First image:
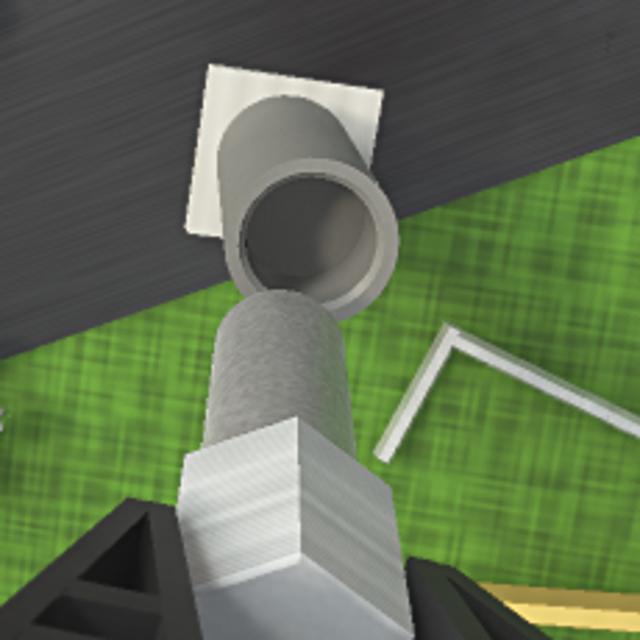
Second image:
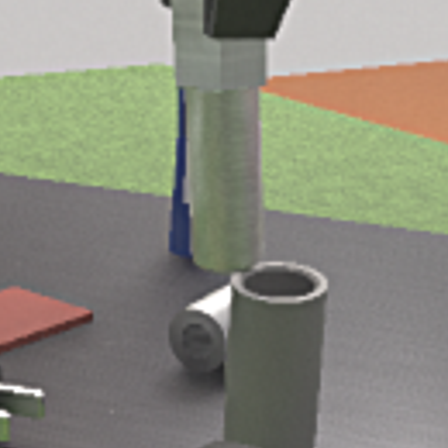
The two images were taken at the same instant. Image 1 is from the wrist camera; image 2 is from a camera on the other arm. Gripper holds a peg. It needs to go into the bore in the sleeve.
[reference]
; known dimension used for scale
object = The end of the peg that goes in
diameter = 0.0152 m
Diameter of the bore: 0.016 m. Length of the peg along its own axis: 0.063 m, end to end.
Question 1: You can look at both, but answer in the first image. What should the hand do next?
Tilt the peg's rear end 4° to the right, pivoting on its tip. Move the peg 6.7 mm to the right and 9.6 mm nearer to the camera. Then push it straight in.
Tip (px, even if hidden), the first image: [279, 344]
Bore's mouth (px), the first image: [311, 243]
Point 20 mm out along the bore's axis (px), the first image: [328, 294]
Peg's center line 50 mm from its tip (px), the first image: [278, 581]
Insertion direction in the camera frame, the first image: [-0.01, -0.19, 0.98]
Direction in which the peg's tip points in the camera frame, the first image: [0.06, -0.24, 0.97]
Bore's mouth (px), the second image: [279, 281]
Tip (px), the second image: [229, 264]
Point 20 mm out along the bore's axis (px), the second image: [285, 195]
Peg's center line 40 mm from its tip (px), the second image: [222, 83]
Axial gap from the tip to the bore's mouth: 5.1 mm
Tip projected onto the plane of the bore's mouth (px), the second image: [227, 286]
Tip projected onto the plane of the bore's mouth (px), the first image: [276, 330]
